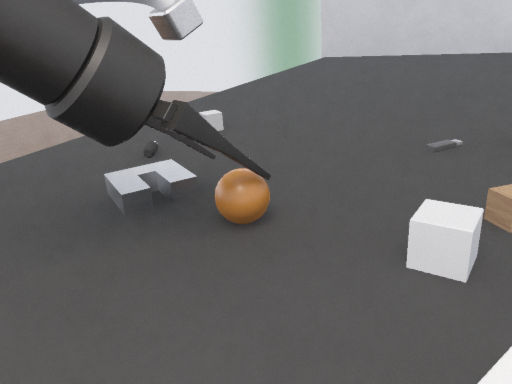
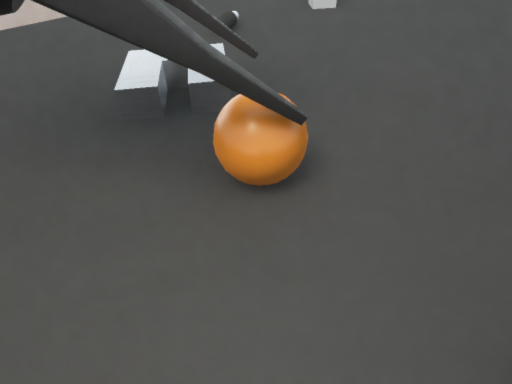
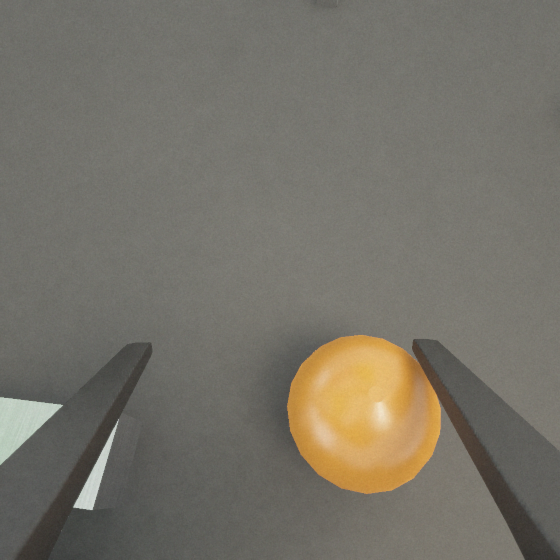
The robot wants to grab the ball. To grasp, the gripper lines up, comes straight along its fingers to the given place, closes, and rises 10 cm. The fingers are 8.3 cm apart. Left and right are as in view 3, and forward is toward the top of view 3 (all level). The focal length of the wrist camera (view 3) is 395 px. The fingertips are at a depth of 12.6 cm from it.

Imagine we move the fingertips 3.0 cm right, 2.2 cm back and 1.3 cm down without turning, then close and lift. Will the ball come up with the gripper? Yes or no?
Yes
